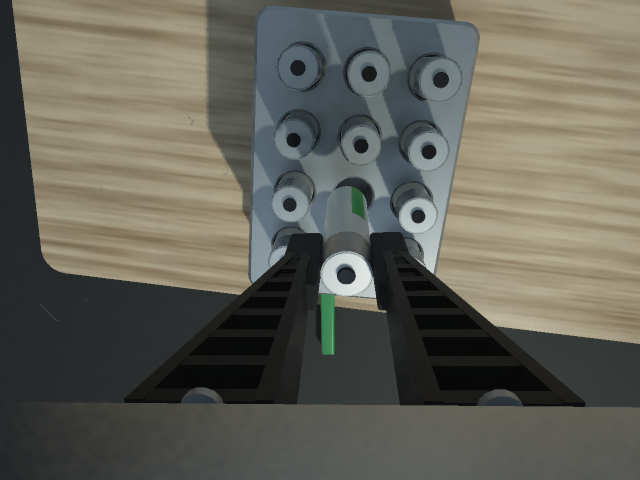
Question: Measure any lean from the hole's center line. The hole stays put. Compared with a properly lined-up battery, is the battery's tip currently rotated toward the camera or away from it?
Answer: The tip is rotated 5.4° toward the camera.
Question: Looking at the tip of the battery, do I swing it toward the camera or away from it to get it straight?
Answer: Away
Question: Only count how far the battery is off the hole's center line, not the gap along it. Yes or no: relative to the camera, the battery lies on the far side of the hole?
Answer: No
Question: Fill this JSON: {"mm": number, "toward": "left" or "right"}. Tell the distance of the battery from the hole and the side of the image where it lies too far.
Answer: {"mm": 2.5, "toward": "left"}
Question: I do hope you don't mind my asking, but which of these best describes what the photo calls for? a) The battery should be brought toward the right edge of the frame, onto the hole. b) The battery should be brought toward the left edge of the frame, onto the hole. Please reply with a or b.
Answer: a
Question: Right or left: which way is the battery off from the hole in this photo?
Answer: It's off to the left.
